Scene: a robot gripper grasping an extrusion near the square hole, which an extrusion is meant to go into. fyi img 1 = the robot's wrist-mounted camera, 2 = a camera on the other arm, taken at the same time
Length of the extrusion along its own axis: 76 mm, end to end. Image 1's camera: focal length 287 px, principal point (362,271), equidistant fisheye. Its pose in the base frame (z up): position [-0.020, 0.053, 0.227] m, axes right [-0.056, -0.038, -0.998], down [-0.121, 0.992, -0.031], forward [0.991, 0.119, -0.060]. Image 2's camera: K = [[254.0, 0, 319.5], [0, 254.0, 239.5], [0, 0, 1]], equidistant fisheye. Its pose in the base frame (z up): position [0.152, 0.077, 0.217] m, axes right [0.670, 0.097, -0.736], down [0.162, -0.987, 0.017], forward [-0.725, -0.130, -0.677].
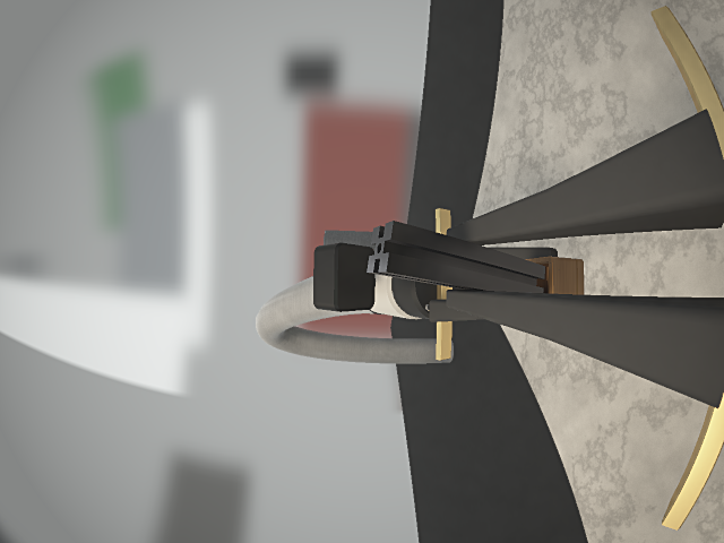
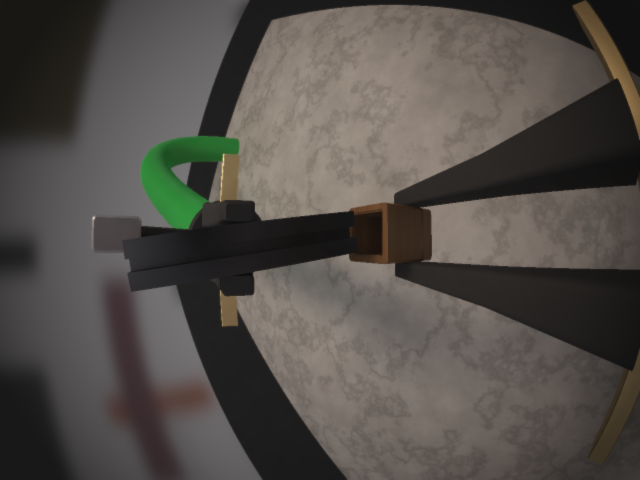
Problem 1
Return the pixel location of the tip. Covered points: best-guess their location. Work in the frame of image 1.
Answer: (530,283)
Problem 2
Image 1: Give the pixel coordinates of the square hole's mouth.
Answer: (535,281)
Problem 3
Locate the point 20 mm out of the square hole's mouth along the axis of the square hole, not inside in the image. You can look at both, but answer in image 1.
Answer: (506,281)
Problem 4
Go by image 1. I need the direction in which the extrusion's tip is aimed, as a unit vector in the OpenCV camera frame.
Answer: [0.93, 0.16, 0.34]
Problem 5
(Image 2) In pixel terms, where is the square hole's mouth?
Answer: (366,233)
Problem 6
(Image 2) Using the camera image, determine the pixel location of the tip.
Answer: (345,231)
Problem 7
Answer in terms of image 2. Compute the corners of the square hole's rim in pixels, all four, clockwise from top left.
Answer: (352,215), (380,211), (380,255), (353,254)
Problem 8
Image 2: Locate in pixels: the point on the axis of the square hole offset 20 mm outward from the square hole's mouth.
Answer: (322,232)
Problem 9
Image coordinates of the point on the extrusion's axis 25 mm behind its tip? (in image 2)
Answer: (282,240)
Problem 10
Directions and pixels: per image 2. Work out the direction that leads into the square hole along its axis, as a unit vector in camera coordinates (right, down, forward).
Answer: [0.85, 0.01, 0.52]
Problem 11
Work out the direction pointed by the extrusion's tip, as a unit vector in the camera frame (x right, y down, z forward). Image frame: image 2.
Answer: [0.89, -0.14, 0.43]
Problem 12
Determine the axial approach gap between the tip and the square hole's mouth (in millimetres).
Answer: 7.4
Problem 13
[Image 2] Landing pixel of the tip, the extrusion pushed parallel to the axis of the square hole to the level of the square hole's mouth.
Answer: (359,232)
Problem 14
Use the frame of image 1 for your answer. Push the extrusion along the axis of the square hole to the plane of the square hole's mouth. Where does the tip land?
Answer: (540,283)
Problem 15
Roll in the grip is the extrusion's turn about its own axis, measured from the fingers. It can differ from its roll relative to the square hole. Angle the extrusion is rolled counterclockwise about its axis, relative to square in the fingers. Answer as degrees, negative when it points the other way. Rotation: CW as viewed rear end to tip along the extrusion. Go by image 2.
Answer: 0
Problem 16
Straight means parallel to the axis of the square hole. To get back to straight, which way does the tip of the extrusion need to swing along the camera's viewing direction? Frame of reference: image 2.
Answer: Away from the camera
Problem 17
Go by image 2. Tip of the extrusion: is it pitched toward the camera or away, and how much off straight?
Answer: Toward, 6°
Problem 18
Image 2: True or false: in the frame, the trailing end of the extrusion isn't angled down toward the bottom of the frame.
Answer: False
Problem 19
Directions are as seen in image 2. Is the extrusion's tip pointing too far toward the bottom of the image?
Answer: No
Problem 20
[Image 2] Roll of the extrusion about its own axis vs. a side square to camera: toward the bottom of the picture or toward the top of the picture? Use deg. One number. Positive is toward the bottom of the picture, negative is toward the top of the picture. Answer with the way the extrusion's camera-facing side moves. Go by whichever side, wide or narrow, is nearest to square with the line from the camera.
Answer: 4
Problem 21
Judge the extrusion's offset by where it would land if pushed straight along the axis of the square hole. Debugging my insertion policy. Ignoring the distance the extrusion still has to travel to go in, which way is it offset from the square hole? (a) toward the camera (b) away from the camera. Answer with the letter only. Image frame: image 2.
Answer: b
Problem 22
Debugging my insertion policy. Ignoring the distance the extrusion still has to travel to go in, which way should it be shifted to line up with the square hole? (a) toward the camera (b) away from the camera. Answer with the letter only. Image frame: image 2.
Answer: a
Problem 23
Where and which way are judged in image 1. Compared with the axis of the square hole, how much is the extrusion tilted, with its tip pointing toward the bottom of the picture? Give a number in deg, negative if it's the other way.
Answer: 8
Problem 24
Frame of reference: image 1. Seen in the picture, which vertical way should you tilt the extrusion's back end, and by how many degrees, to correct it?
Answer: Down, 8°
